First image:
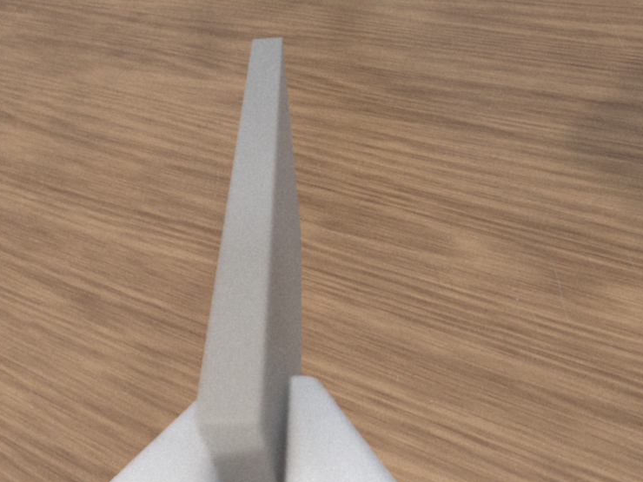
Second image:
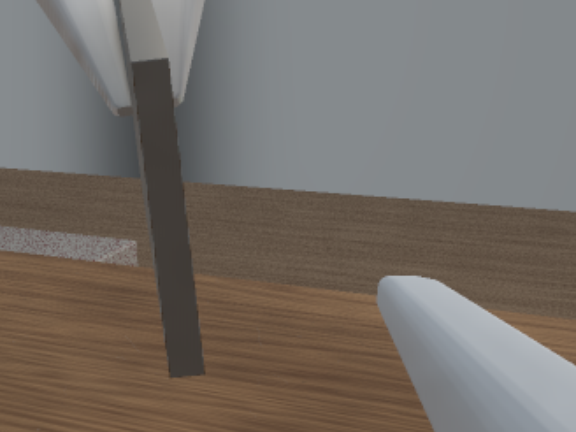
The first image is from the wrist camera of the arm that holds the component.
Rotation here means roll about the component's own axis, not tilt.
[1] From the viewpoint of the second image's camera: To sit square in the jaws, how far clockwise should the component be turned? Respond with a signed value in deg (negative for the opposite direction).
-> -4
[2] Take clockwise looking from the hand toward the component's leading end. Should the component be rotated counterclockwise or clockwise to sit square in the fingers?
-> clockwise
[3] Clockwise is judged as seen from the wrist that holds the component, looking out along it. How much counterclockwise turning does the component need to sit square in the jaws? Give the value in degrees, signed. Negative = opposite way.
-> -4
